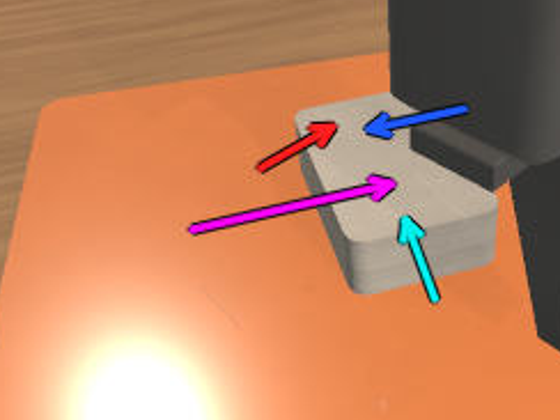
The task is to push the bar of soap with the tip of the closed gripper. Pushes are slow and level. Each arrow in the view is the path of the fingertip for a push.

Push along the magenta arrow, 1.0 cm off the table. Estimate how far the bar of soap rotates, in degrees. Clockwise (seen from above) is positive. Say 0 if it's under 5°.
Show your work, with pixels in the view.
The push goes from (192, 229) to (391, 184).
In the view, it goes mostly right.
The center of mass is at (389, 182).
The push's line passes through the center of mass.
Pushing right, through the center of mass, slides it with almost no turn.
Answer: 0
